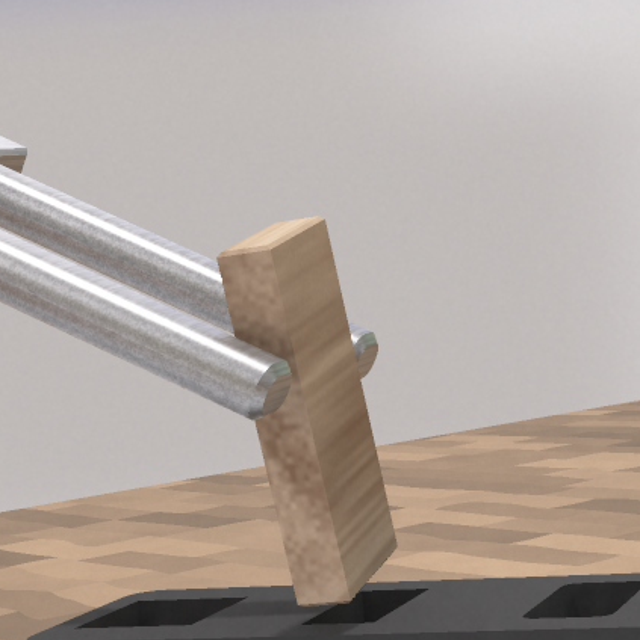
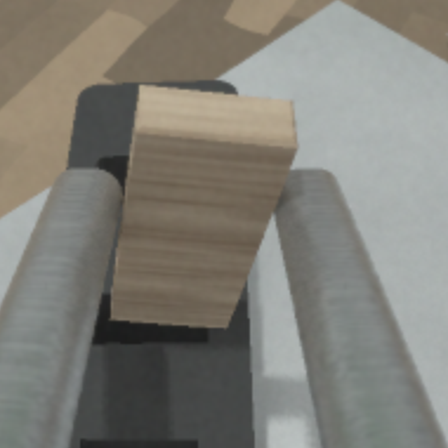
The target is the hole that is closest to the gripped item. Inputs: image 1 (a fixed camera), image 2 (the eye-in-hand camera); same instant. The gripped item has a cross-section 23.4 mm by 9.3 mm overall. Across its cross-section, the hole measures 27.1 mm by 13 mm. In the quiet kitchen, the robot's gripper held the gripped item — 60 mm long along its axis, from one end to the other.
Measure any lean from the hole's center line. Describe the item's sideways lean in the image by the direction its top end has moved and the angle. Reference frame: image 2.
Right, 10.5°

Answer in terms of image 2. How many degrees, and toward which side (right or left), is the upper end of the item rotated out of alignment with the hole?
10.5° to the right

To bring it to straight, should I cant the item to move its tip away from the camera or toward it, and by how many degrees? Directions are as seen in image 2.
Tip toward the camera, 4.9°

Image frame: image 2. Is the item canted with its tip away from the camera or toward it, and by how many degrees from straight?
Tip away from the camera, 4.9°

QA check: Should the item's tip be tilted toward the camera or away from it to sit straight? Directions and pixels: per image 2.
The tip should be tilted 4.9° toward the camera.

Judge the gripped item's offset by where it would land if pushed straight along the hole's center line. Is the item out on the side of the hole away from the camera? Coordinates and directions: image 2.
No

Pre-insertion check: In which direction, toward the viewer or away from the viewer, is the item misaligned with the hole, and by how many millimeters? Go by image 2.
Toward the viewer, 1.3 mm

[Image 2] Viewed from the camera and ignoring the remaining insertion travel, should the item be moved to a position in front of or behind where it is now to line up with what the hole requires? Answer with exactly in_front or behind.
behind

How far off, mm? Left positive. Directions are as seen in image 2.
-5.5 mm

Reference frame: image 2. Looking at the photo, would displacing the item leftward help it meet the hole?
Yes

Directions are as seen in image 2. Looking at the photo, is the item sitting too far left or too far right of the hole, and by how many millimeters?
Too far right, 5.5 mm
